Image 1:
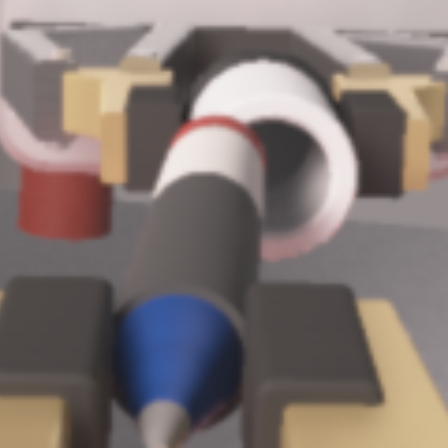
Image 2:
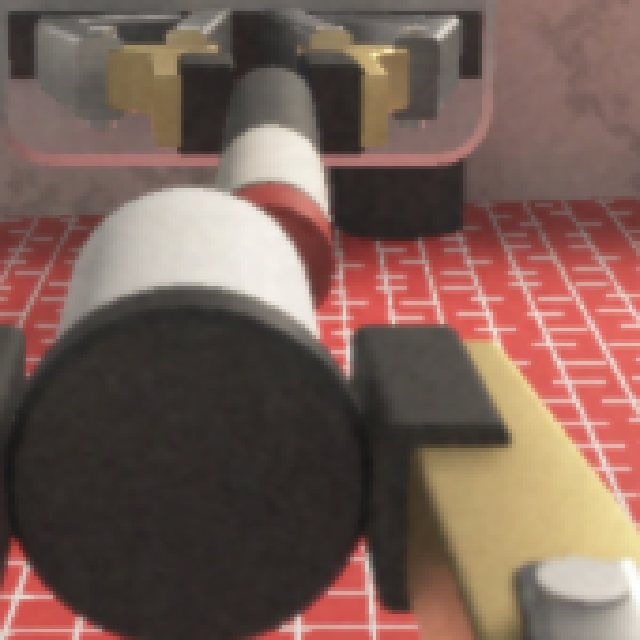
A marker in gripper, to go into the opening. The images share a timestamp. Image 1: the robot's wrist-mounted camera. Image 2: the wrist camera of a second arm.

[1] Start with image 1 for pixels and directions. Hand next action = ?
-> Tilt the marker's tail end 3.0 degrees to the right, pivoting on its leading end. Shift the marker 7.5 mm to the right and 2.9 mm toward the bottom of the picture. Then slide it straight in.
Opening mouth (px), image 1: [273, 178]
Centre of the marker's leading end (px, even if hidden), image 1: [217, 159]
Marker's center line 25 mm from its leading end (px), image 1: [209, 198]
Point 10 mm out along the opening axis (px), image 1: [277, 193]
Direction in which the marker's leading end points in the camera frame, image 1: [0.05, -0.20, 0.98]
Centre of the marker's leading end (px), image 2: [269, 270]
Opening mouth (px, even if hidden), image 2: [188, 303]
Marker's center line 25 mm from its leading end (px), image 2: [269, 207]
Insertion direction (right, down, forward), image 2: [0.00, 0.23, -0.97]
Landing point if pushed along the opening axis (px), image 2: [269, 276]
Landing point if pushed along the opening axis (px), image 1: [217, 156]
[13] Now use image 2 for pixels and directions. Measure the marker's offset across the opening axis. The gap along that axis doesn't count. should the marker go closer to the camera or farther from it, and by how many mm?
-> farther from the camera, 2.0 mm
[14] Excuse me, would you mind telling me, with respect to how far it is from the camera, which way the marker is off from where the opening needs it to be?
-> Too near the camera
